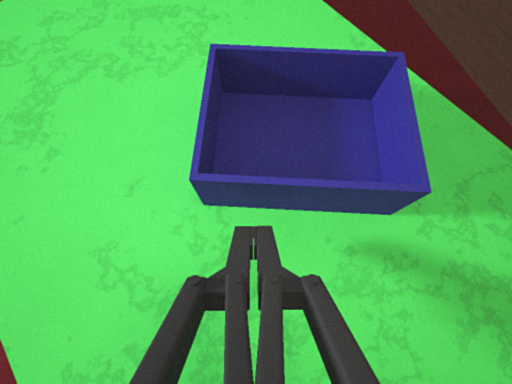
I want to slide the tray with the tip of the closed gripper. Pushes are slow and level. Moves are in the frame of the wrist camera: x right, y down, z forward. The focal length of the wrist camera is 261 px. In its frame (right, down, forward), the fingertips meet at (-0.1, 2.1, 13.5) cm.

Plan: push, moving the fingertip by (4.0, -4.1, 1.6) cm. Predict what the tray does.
It slides, and turns counterclockwise by about 15° (seen from above).
